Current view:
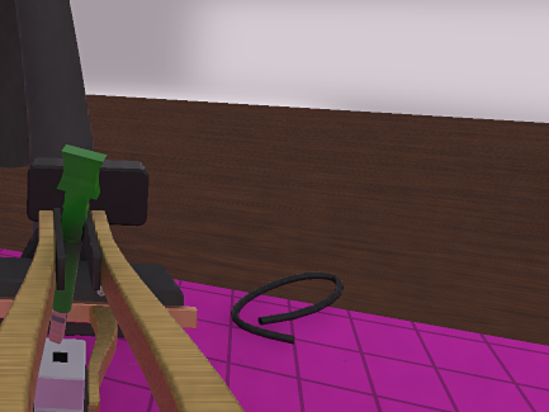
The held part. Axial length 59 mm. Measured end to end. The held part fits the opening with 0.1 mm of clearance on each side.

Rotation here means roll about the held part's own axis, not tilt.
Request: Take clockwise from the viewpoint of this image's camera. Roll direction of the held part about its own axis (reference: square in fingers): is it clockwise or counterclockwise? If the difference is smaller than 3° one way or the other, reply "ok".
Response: Clockwise
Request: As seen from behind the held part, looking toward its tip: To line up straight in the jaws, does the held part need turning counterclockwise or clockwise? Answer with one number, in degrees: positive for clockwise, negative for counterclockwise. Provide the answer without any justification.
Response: -21.1
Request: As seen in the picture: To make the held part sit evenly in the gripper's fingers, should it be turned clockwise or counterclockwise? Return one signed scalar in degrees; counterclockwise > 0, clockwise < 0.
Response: 21.1
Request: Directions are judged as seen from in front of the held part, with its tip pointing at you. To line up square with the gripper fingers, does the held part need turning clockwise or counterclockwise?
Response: Clockwise
